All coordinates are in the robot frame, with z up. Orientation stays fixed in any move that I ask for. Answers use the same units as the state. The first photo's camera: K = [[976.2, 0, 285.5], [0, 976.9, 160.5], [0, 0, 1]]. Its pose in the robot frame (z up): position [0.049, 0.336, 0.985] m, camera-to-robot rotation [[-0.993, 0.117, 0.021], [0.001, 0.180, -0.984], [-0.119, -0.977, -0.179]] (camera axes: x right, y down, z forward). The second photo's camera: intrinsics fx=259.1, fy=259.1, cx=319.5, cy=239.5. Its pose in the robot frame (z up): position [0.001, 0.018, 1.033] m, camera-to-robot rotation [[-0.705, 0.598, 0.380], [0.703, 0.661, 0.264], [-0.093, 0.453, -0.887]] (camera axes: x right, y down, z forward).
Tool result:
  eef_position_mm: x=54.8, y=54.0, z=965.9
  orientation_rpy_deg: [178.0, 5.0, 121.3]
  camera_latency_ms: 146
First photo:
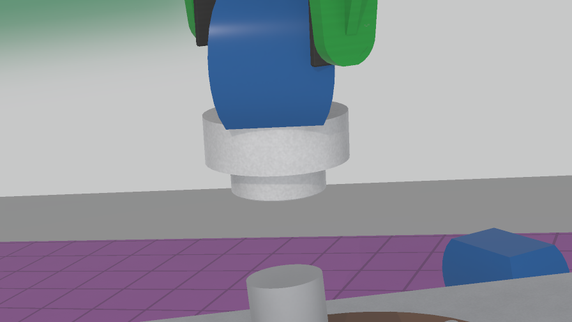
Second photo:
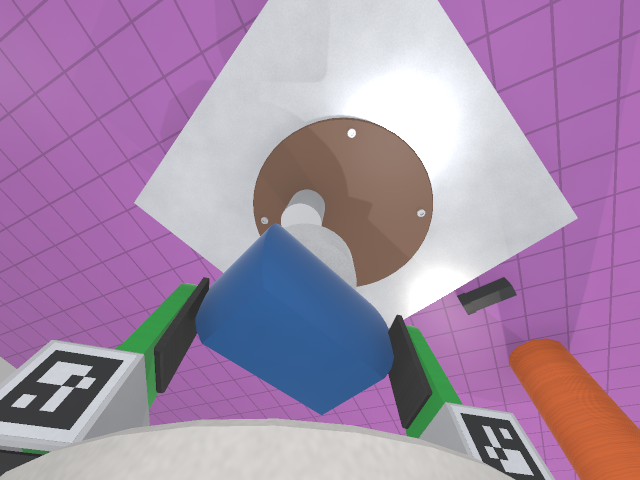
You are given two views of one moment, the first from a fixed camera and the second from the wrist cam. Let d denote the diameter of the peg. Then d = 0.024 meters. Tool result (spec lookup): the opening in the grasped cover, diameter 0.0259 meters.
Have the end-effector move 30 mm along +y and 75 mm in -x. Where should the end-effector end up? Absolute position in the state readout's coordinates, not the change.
x=-20.2, y=84.0, z=965.9
